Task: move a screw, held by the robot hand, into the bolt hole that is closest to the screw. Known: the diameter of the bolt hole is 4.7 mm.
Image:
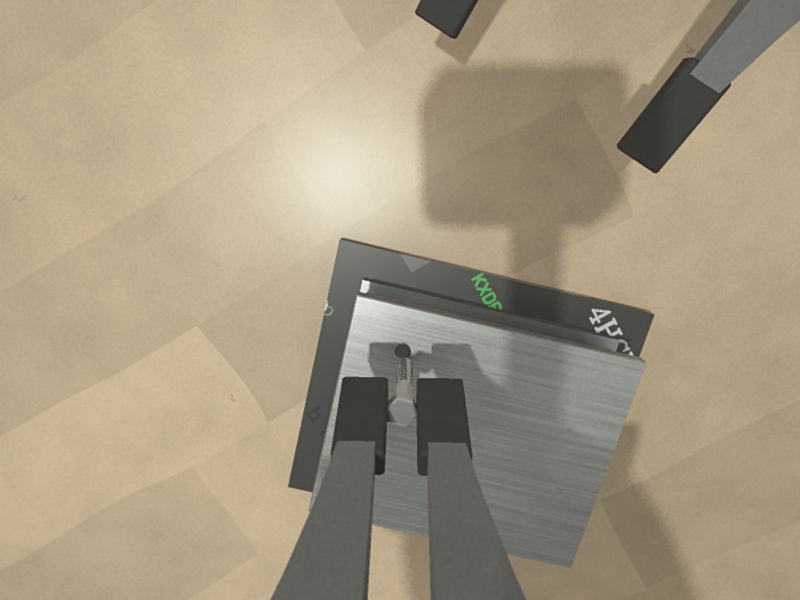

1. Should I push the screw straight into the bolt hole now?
No. Shift the screw 1.0 mm left and 3.0 mm closer to the camera. Then guide it straight in.
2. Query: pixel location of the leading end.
[405, 364]
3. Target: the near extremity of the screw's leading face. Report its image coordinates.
[405, 357]
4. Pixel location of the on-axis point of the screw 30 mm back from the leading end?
[402, 406]
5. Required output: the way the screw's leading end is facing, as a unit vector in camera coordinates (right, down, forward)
[0.04, -0.20, 0.98]
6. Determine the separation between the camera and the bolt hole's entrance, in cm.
15.3 cm
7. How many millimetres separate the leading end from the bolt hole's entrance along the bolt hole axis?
2.5 mm
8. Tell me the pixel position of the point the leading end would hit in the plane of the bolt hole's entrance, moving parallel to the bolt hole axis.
[405, 361]
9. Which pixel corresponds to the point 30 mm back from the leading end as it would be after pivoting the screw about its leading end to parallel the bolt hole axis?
[404, 410]
